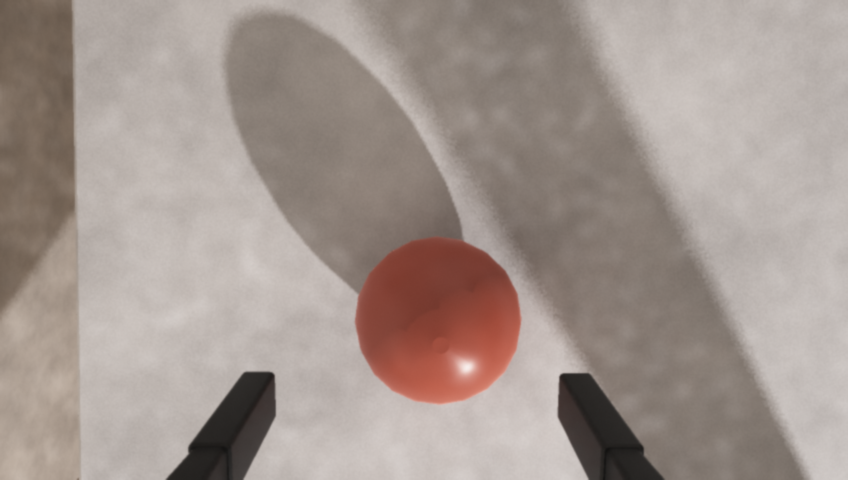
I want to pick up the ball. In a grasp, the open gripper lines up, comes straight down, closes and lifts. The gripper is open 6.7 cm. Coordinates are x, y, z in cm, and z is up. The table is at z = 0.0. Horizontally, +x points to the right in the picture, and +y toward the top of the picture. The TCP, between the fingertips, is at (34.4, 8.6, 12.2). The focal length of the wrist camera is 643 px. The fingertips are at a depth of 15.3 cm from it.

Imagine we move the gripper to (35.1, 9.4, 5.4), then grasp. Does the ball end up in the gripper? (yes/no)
no

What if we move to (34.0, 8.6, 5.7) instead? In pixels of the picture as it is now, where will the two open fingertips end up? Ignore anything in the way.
(306, 319) and (505, 320)

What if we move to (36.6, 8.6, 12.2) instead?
(368, 394) and (649, 395)

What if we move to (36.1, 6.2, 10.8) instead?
(355, 460) and (608, 461)

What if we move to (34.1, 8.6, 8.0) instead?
(297, 340) and (519, 341)
